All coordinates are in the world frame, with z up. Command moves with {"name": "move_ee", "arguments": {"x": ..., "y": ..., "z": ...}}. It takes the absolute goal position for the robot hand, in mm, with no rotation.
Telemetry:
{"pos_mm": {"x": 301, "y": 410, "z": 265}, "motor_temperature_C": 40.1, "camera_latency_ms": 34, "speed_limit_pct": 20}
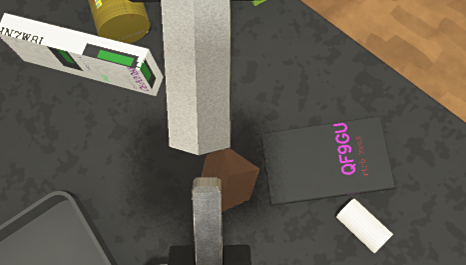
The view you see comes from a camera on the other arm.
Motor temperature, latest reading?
40.1 C

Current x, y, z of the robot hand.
{"x": 301, "y": 410, "z": 265}

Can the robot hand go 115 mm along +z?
{"name": "move_ee", "arguments": {"x": 301, "y": 410, "z": 380}}
